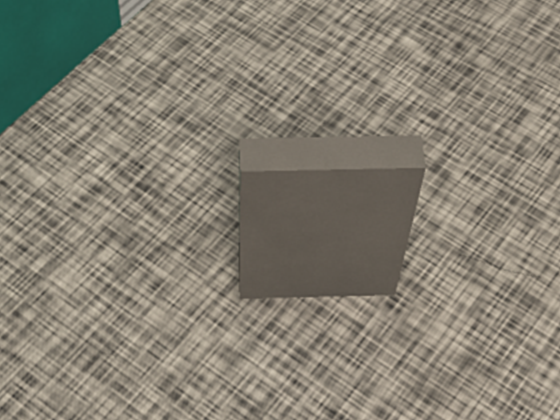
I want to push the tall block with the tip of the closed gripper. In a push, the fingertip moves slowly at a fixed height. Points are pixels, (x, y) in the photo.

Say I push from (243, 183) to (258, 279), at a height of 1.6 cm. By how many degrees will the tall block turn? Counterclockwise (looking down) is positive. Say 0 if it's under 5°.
32
